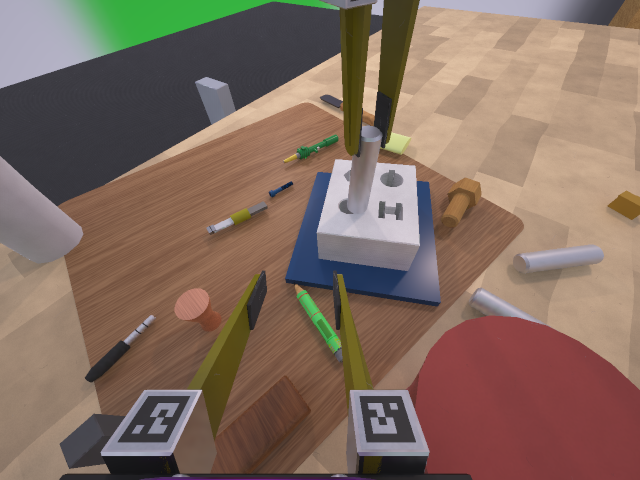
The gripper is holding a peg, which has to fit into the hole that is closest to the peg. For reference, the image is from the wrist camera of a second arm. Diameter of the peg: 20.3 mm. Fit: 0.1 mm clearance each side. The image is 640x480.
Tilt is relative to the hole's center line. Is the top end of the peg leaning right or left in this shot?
Right.

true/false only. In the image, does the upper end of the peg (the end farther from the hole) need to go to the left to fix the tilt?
true

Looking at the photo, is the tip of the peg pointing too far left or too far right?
It's pointing too far left.

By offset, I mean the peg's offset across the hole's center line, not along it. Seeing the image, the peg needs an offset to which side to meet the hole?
The left

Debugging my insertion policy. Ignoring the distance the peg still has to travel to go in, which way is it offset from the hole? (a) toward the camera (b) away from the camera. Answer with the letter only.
a

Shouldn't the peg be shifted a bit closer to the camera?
No
